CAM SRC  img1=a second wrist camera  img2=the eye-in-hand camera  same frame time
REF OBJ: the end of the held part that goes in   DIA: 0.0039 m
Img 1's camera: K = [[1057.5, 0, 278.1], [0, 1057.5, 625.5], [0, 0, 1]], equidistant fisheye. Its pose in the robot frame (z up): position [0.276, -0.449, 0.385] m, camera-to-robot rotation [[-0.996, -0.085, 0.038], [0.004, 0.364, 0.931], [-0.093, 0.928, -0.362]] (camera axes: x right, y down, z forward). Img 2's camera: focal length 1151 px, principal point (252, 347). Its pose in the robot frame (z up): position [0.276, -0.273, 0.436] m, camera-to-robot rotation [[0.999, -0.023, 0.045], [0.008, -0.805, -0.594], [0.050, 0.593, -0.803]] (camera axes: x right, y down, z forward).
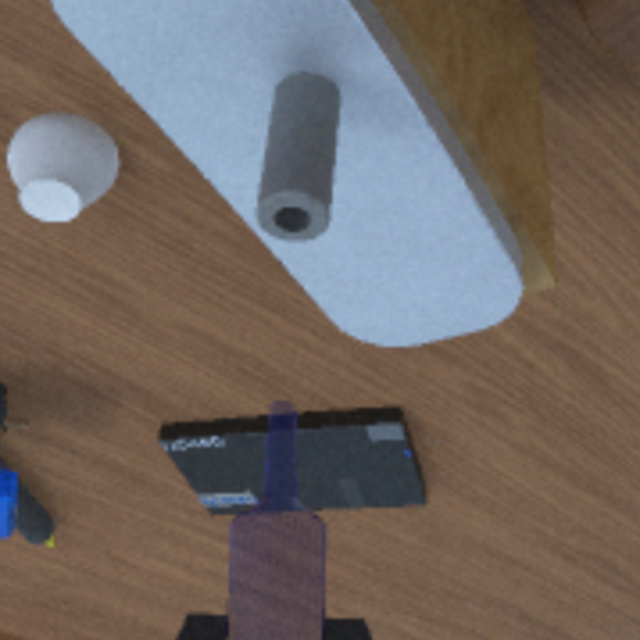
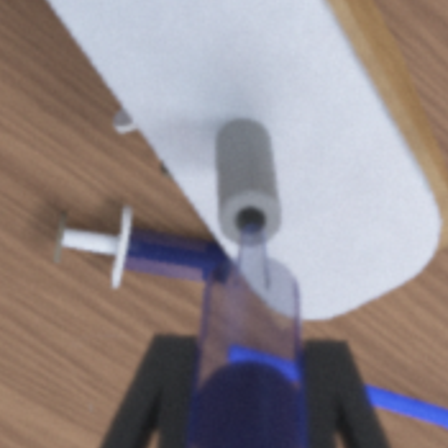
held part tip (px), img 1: (282, 406)
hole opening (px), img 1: (292, 219)
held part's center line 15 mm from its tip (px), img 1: (279, 524)
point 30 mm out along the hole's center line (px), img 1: (267, 426)
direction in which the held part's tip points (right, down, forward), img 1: [0.03, -0.96, 0.28]
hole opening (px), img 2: (250, 220)
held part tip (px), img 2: (253, 235)
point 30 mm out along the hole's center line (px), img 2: (262, 348)
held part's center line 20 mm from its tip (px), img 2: (250, 319)
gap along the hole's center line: 20.8 mm
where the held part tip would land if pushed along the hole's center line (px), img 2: (245, 155)
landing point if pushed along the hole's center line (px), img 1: (297, 273)
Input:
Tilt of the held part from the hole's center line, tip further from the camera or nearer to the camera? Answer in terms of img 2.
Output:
further
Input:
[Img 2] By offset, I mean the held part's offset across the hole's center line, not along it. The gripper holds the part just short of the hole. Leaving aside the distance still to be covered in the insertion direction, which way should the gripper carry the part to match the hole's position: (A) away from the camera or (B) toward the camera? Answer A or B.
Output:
A
